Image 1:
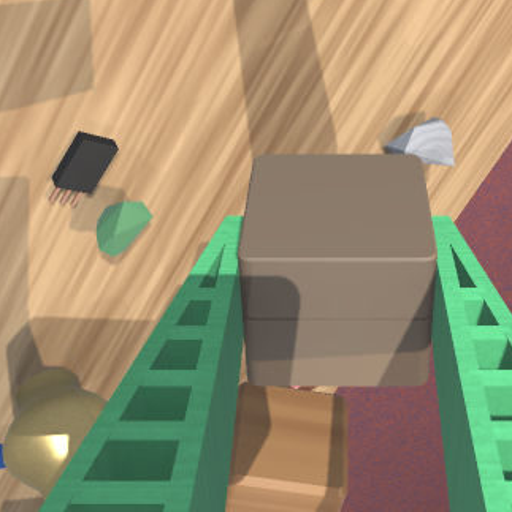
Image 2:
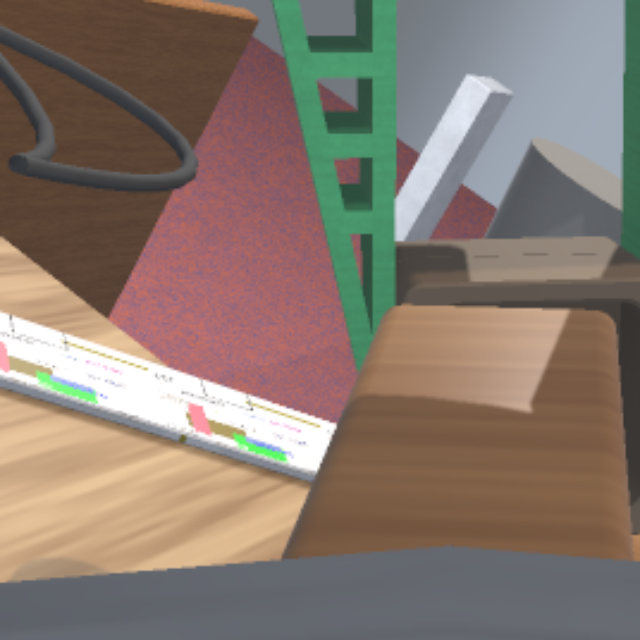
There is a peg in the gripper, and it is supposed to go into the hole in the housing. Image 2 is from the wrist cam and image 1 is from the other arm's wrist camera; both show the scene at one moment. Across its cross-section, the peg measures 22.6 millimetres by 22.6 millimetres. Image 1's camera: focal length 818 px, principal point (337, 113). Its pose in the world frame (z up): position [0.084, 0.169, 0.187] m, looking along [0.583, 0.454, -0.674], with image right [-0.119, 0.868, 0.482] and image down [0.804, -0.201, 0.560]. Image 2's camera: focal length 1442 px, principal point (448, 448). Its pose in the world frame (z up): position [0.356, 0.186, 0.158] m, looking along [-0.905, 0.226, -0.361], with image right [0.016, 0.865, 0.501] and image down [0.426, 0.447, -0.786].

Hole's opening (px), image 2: (539, 414)
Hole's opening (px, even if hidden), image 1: (337, 322)
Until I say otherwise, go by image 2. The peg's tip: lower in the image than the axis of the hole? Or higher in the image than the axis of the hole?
Higher
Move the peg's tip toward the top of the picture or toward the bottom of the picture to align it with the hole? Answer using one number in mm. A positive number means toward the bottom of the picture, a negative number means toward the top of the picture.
+7
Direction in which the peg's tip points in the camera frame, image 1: [0.22, -0.81, -0.54]
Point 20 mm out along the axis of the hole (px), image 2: (577, 470)
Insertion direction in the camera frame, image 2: [-0.14, -0.31, 0.94]
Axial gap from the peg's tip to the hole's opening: 22 mm
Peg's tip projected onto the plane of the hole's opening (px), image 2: (464, 358)
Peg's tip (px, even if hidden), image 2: (496, 413)
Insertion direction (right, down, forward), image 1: [0.00, -0.88, -0.48]
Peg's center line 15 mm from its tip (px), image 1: (278, 477)
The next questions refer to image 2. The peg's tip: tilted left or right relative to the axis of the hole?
Right
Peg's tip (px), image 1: (291, 432)
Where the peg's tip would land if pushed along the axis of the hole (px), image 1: (288, 350)
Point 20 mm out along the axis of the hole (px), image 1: (337, 398)
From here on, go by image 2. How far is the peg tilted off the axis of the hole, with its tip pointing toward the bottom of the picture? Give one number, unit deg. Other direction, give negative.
-4
